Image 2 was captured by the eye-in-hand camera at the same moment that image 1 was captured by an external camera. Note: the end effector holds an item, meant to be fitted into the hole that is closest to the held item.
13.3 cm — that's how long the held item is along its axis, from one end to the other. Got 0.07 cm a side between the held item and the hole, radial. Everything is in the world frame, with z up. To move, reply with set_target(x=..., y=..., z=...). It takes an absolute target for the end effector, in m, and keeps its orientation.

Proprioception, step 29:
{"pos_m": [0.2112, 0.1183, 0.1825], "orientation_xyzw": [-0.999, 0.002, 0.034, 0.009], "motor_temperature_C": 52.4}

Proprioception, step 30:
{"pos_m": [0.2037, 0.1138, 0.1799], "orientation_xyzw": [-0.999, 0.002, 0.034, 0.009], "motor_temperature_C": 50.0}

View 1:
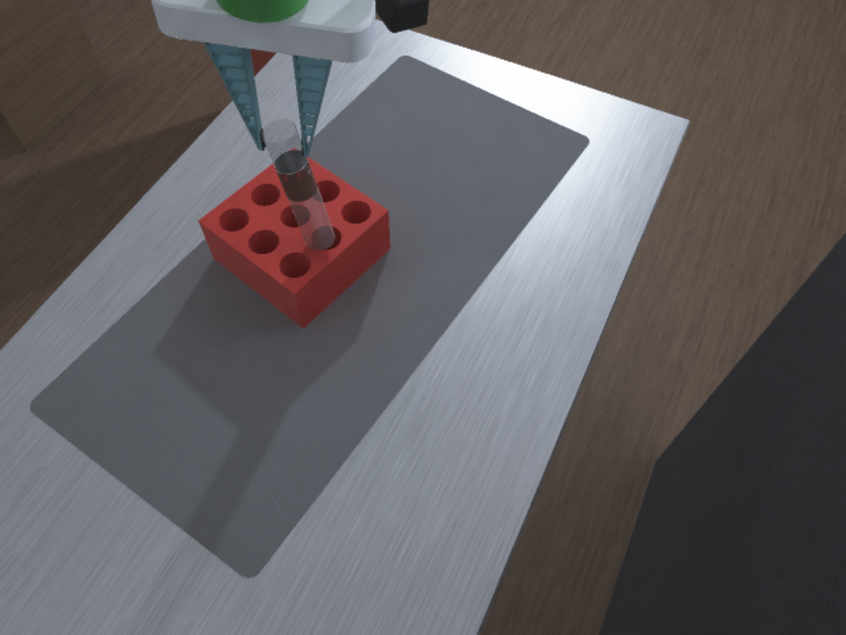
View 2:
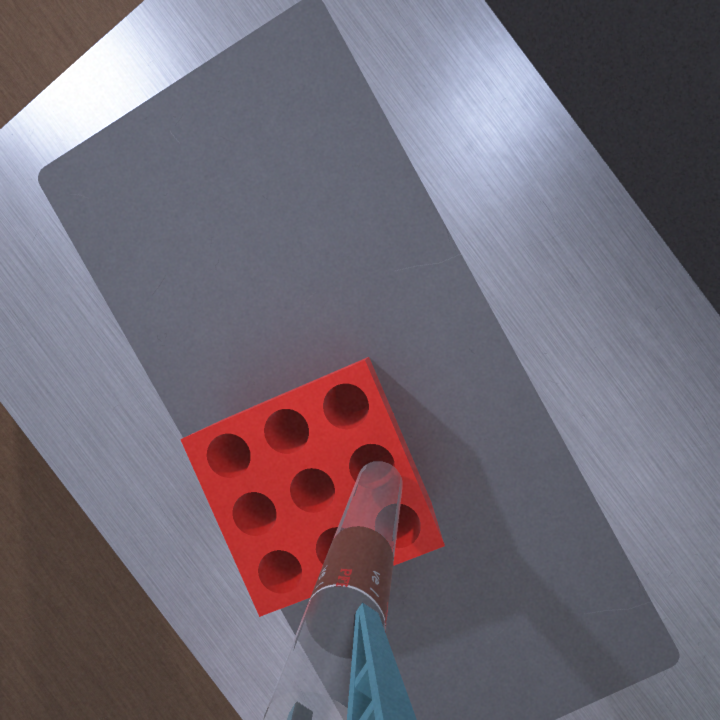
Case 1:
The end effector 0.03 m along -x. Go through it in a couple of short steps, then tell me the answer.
Now at [0.2037, 0.1138, 0.1799]
Move by [-0.0300, 0.0000, 0.0000]
x: 0.2037 - 0.0300 = 0.1737
y: 0.1138 + 0.0000 = 0.1138
z: 0.1799 + 0.0000 = 0.1799
Answer: set_target(x=0.1737, y=0.1138, z=0.1799)
